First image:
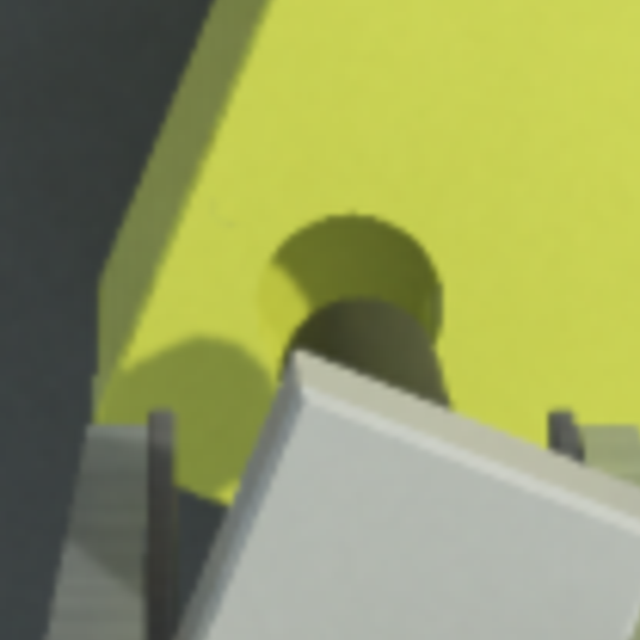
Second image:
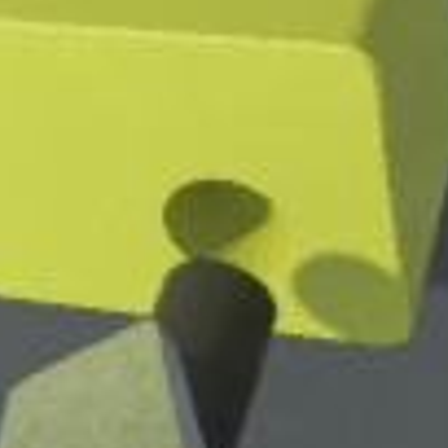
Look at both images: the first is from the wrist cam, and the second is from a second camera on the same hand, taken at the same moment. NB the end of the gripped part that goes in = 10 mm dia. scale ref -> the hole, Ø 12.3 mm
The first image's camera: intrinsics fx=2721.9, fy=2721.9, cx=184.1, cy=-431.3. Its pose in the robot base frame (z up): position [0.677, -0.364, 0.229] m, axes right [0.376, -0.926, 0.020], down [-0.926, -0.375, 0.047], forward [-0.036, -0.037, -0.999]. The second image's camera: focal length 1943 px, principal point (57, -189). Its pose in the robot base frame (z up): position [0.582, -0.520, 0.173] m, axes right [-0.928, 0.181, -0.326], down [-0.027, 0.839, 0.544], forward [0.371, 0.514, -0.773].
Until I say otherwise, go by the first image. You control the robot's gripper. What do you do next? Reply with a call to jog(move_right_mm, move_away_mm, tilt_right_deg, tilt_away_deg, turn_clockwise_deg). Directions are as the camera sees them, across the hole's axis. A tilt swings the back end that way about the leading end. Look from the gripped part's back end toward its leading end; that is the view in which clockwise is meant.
jog(0.5, -1.5, 1, 0, 0)
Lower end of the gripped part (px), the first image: (359, 377)
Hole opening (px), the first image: (350, 307)
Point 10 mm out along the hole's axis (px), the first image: (363, 359)
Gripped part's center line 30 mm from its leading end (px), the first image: (397, 579)
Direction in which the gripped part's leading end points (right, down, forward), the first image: [0.00, -0.04, 1.00]
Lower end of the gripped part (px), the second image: (219, 300)
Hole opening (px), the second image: (229, 230)
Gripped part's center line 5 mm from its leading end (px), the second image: (204, 346)
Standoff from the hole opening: 9 mm
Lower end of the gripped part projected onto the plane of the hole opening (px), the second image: (245, 228)
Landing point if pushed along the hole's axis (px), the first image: (348, 331)
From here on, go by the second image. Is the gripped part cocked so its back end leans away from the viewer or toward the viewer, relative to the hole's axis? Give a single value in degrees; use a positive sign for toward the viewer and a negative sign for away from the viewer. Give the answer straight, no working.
-1
